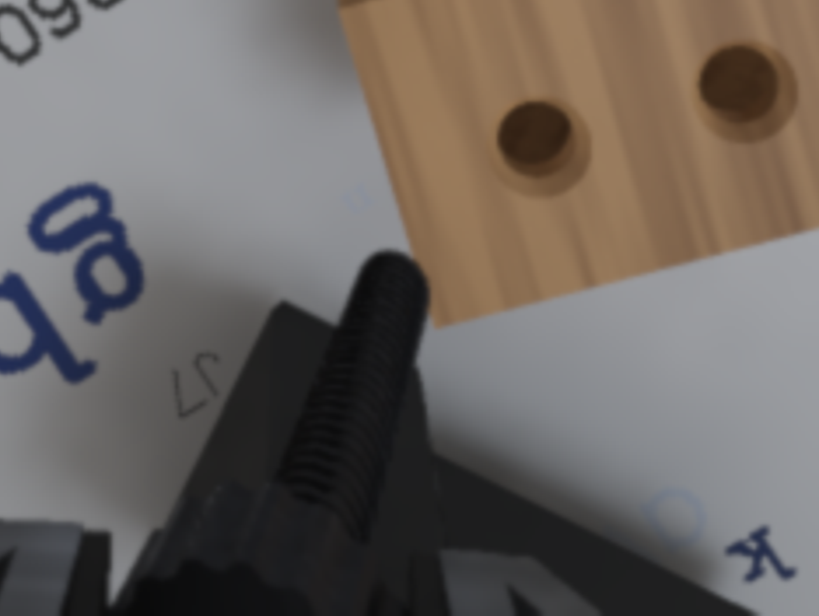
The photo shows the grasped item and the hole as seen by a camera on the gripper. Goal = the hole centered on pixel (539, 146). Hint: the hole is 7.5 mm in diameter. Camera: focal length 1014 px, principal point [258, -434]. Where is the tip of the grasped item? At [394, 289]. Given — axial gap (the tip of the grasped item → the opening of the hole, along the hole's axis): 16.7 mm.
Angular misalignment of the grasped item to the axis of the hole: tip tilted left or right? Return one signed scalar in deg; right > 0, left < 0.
+11

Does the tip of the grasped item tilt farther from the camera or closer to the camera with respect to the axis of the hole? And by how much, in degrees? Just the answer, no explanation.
16 deg farther

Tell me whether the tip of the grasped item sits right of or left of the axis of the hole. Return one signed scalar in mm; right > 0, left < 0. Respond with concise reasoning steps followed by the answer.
Tip at [394, 289], hole at [539, 146]
Gap along the axis ≈ 16.7 mm
Pushed straight in, it lands at [377, 158]
Its miss has a component of 159.7 px left
Scale that way ≈ 10.58 px/mm
Offset = 159.7 / 10.58 = 15.1 mm
=> -15.1
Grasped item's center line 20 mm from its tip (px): [340, 450]
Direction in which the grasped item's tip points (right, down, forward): [0.29, 0.19, 0.94]
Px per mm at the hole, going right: 10.7
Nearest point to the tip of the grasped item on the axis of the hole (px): [590, 276]
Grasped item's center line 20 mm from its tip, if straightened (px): [426, 541]
